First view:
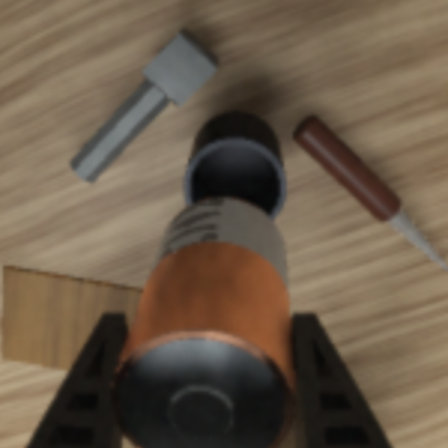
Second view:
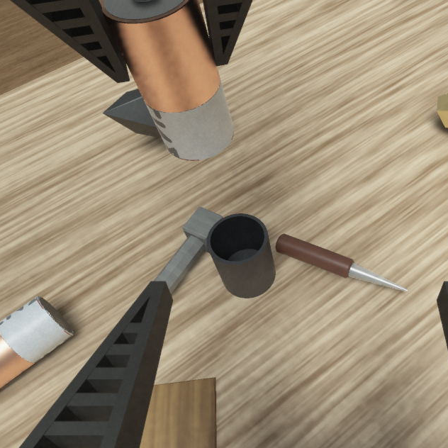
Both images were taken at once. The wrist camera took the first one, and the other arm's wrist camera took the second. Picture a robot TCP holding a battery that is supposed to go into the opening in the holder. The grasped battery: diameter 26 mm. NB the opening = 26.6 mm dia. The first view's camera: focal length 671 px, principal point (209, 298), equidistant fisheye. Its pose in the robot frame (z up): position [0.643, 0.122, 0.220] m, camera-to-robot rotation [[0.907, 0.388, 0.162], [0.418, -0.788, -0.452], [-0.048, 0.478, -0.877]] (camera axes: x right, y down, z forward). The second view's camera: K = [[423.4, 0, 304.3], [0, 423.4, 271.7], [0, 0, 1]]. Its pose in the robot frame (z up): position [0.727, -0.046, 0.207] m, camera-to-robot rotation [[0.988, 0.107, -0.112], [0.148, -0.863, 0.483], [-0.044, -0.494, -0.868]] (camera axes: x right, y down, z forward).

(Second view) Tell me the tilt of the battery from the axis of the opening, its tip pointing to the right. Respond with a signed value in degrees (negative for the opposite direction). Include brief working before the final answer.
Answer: Tip at (199, 135)
30 mm back along its center line: (172, 61)
If it were straight, that would be at (174, 61)
The difference has a component of 2.7 px to the left
At about 3.25 px/mm, that's 2.7 / 3.25 = 0.8 mm
Its tail end leans asin(0.8 / 30) = 2° that way, so its tip points to the right
So: 2
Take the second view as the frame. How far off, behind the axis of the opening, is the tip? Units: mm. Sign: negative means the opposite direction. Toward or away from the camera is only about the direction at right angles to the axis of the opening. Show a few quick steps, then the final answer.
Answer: The second view: tip at (199, 135), opening at (237, 238)
The first view: tip at (222, 257), opening at (234, 188)
Let g be the gap along the axis, d the offset away from the second view's camera, and s the offset to the right in the second view
s ≈ -1.5 mm
In the second view it looks 40.4 mm out along the axis: 0.59 g + 0.81 d = 40.4
In the first view it looks 13.9 mm out along the axis: 0.33 g - 0.94 d - 0.07 s = 13.9
Solving: g = 59.8 mm, d = 6.3 mm
So: 6.3
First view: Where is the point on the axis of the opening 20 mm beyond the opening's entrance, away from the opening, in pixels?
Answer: (233, 214)
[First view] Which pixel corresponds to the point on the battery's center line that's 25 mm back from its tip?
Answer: (214, 319)
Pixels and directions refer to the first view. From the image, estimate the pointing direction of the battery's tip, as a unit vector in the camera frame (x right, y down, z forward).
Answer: [0.08, -0.48, 0.87]
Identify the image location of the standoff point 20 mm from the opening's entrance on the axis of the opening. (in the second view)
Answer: (229, 212)
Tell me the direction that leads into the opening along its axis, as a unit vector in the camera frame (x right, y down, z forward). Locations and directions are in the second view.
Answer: [0.04, 0.49, 0.87]
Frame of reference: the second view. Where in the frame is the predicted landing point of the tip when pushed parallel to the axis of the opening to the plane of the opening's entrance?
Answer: (231, 229)
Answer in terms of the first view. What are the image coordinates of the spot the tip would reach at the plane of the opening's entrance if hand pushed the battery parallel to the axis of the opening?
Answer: (228, 168)
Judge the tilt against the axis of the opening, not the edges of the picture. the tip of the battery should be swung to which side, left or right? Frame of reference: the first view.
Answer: left
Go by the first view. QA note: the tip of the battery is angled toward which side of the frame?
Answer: Right
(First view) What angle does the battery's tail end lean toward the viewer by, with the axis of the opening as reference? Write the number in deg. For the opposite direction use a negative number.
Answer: 0
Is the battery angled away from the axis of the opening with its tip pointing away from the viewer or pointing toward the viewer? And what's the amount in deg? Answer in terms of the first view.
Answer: 0°
